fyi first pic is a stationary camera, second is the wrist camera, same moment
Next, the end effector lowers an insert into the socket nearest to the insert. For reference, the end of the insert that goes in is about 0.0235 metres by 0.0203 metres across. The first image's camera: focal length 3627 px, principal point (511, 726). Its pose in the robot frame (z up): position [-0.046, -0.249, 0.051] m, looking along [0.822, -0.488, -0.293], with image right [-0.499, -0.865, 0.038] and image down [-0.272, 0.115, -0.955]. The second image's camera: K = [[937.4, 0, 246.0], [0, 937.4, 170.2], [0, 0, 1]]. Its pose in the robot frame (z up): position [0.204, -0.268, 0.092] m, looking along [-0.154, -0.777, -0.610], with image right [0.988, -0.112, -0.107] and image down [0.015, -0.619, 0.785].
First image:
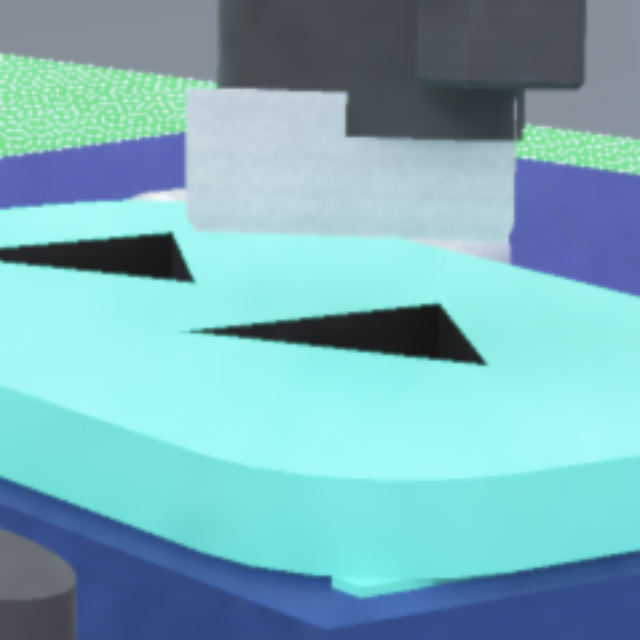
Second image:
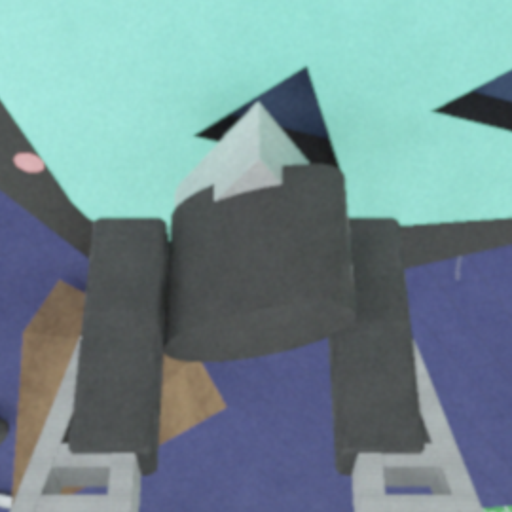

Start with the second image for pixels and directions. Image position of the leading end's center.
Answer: (255, 159)

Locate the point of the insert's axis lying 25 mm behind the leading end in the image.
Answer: (256, 315)

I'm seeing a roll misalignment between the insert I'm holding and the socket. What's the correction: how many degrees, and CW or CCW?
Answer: 12° CW

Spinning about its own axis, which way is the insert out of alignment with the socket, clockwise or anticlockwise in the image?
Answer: It's out anticlockwise.

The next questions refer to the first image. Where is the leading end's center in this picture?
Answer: (365, 232)

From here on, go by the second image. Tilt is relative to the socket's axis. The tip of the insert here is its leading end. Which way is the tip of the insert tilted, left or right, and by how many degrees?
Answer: Left, 6 degrees

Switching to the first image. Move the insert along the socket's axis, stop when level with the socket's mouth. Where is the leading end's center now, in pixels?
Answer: (362, 341)

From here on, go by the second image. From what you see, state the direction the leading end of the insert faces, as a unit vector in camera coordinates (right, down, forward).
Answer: [0.00, -0.81, 0.59]

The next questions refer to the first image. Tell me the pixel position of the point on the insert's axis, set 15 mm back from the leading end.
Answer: (369, 20)

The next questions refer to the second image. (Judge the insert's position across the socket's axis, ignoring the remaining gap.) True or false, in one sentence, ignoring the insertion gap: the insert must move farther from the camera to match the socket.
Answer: True, it must move farther from the camera.

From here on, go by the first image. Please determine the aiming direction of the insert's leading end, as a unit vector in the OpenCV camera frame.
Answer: [-0.03, 0.98, 0.18]

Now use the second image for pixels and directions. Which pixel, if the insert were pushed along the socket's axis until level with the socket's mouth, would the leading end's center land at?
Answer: (260, 117)

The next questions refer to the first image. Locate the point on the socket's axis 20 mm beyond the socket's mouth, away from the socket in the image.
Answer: (376, 58)

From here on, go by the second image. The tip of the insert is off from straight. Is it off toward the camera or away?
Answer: toward

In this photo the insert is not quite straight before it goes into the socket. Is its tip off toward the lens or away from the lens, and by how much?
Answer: Toward the lens, 2°

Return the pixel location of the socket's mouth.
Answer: (279, 127)

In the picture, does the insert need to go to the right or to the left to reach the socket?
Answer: It needs to go to the right.

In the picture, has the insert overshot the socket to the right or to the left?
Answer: It has overshot to the left.

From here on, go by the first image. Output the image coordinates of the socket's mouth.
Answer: (369, 332)

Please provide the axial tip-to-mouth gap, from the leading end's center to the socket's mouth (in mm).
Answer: 7.9 mm
